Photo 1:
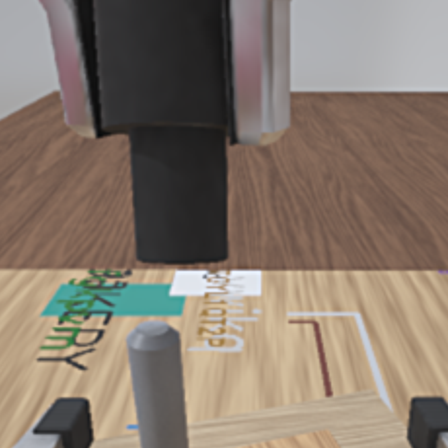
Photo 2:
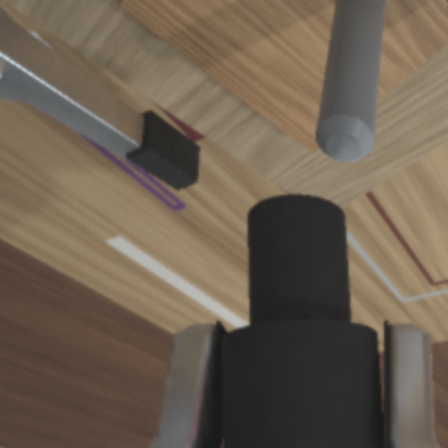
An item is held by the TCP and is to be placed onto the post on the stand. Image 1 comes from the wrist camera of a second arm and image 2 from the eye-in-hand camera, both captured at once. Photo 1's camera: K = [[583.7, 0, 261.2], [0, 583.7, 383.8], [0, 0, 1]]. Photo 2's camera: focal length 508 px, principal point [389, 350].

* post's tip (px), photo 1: [152, 327]
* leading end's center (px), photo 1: [182, 259]
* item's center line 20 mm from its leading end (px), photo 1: [178, 135]
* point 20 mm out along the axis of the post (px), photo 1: [141, 223]
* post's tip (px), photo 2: [343, 147]
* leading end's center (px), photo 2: [297, 217]
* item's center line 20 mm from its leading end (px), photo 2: [301, 334]
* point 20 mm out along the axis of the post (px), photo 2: [333, 241]
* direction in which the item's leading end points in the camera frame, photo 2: [-0.07, -0.98, 0.19]
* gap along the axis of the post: 14 mm
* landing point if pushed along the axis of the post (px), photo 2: [307, 154]
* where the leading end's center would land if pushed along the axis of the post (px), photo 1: [187, 331]
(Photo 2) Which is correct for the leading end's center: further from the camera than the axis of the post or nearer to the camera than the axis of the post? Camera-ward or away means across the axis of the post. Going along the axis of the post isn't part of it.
further
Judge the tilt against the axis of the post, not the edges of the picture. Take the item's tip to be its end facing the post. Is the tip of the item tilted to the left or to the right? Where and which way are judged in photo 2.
The tip is tilted to the left.
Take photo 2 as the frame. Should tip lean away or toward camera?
away
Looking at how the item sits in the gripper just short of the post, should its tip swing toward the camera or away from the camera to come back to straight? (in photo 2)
Its tip should swing 13° away from the camera.
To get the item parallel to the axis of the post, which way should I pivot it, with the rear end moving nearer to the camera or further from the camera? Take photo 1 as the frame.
nearer
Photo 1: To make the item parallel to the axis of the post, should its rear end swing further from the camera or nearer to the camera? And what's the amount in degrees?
nearer, 15°
